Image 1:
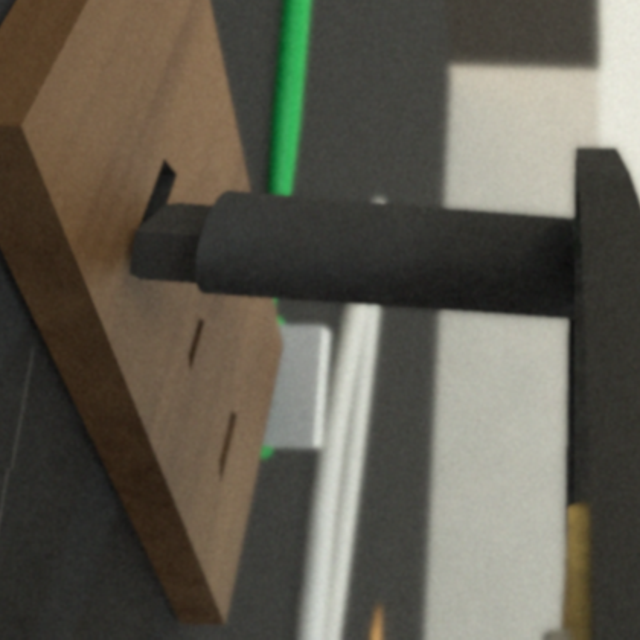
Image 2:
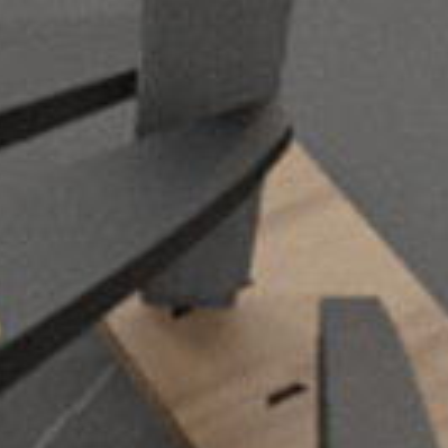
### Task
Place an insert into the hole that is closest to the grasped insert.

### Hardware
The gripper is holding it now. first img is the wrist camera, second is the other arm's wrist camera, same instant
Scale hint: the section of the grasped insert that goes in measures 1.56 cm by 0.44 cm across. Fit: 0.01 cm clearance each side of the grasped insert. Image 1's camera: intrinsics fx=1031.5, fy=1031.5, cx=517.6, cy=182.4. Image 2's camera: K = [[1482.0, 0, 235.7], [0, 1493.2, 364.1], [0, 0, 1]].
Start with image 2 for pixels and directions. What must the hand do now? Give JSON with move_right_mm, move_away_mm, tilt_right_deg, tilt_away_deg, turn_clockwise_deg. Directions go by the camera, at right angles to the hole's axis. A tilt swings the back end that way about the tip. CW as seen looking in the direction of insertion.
{"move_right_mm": 3.3, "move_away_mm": 1.9, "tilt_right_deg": -2, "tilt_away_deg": 4, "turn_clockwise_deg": -31}
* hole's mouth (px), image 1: [155, 210]
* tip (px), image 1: [150, 235]
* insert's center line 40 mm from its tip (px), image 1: [525, 263]
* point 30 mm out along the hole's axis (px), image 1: [430, 218]
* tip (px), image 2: [187, 298]
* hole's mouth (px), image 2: [208, 292]
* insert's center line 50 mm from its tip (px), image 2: [209, 80]
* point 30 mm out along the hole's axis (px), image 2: [214, 161]
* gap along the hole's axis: 0.5 mm
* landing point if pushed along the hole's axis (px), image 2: [187, 300]
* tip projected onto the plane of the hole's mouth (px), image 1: [145, 235]
